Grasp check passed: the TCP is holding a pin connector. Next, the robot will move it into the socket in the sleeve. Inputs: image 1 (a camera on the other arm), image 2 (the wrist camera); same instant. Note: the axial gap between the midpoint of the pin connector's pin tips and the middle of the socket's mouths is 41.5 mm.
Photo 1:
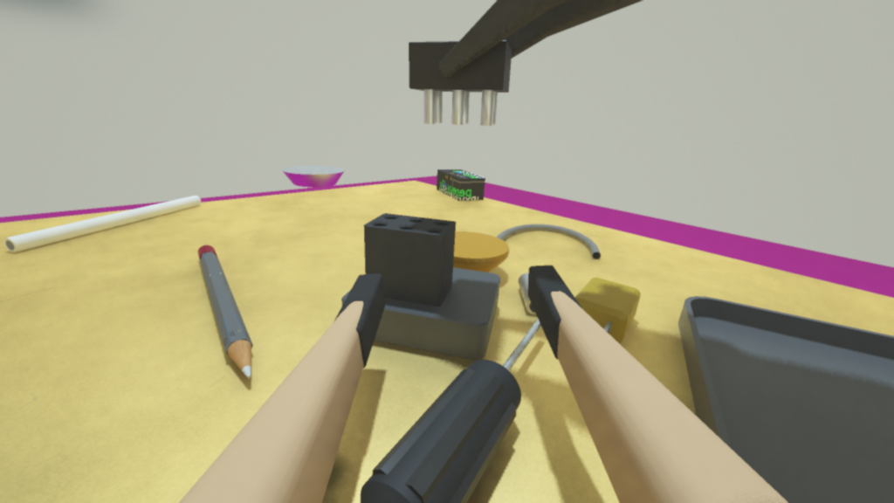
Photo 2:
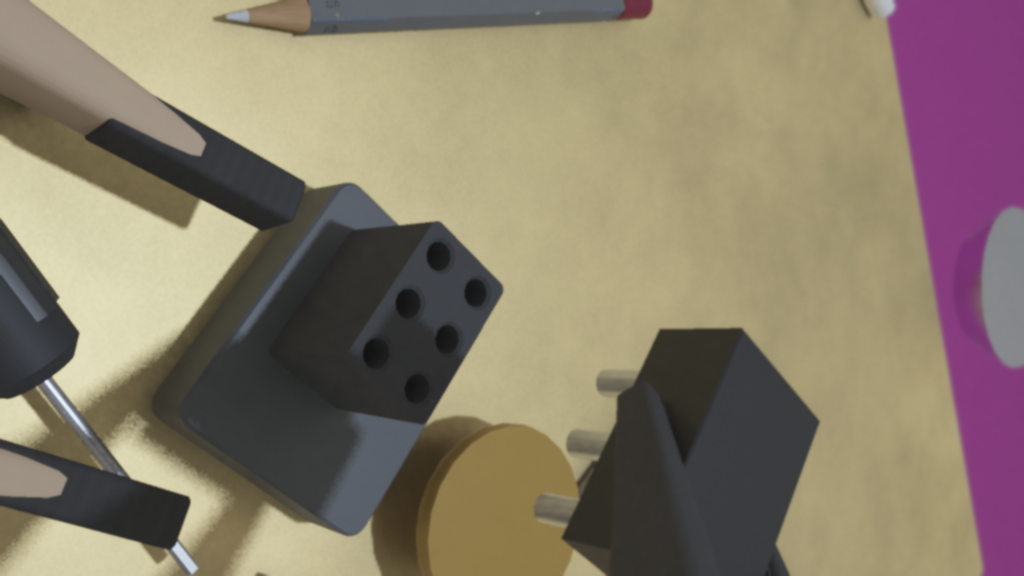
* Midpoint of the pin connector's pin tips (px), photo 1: x=460, y=123
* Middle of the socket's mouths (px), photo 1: x=411, y=223
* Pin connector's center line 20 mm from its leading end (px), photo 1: x=462, y=72
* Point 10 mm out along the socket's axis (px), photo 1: x=412, y=200
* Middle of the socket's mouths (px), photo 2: x=430, y=321
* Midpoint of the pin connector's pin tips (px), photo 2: x=597, y=462
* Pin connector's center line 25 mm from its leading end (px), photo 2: x=718, y=479
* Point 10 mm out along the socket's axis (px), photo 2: x=460, y=323
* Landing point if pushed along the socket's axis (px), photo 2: x=449, y=434
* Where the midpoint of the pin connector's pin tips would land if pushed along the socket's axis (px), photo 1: x=454, y=217
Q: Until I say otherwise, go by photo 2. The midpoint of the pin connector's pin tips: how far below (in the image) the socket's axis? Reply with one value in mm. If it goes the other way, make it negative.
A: 21.8
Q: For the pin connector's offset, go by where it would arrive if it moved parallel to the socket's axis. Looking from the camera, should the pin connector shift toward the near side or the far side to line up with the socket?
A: Near side
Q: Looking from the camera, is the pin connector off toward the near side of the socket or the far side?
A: Far side
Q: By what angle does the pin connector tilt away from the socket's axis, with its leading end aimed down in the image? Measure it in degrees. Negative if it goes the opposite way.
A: 2
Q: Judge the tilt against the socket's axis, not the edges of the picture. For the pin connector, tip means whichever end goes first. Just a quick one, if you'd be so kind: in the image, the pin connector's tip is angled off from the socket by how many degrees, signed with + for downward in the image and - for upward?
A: +2°
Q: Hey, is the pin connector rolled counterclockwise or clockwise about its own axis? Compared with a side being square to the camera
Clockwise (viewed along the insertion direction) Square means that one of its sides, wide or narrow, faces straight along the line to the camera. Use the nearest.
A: Clockwise
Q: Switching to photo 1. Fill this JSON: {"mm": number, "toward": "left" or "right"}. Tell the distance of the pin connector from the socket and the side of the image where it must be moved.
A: {"mm": 19.2, "toward": "left"}
